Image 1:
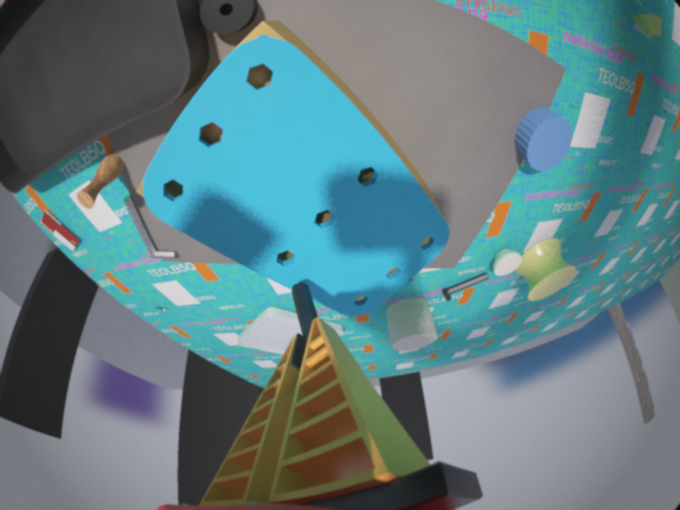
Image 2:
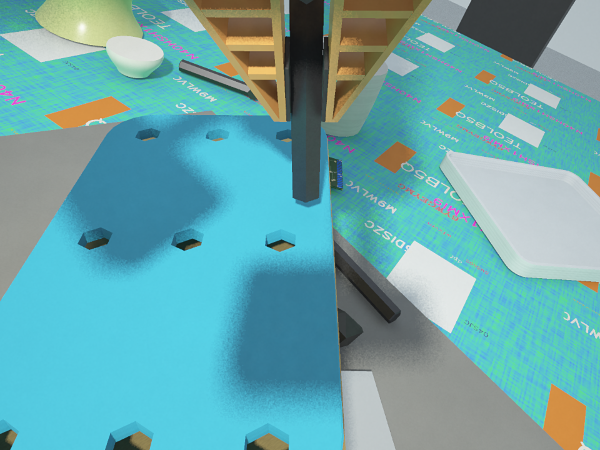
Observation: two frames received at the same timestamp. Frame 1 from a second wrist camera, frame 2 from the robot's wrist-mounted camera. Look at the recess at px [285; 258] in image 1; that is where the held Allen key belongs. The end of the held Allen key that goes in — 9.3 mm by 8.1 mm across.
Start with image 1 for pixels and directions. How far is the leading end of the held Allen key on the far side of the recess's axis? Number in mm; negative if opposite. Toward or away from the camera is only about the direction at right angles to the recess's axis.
15.5
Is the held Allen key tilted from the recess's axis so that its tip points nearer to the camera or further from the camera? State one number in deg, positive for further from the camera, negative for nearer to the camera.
0
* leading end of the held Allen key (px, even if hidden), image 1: [299, 287]
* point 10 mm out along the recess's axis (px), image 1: [288, 272]
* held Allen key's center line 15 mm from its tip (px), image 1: [305, 309]
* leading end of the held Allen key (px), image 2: [305, 194]
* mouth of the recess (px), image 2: [280, 240]
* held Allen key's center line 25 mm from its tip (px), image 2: [306, 121]
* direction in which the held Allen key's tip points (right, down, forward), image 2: [0.00, 0.77, 0.64]
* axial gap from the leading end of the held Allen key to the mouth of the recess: 6.2 mm
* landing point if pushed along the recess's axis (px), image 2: [305, 210]
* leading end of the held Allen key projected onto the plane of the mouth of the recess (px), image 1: [297, 279]
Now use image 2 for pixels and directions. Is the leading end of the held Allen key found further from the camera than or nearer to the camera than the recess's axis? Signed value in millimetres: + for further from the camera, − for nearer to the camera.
13.9
